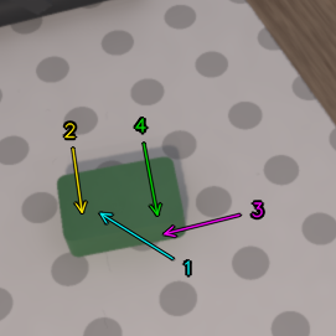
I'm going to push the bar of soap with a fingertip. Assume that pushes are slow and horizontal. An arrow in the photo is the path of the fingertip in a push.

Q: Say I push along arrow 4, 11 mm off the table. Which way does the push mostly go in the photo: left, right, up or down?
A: down

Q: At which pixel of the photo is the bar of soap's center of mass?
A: [121, 206]

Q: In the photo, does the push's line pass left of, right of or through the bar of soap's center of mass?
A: Right of it

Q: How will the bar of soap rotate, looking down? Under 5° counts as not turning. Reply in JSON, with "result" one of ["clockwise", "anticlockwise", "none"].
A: {"result": "clockwise"}
